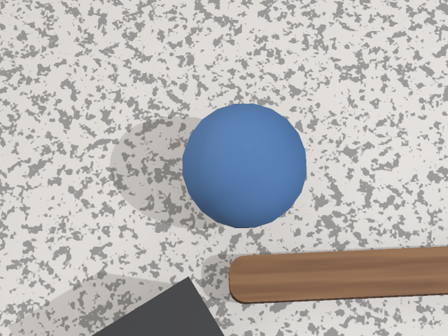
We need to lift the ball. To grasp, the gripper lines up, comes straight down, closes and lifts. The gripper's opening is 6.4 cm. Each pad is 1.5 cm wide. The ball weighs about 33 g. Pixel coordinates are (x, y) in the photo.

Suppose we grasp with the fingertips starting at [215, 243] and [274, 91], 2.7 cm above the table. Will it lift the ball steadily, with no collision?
Yes.
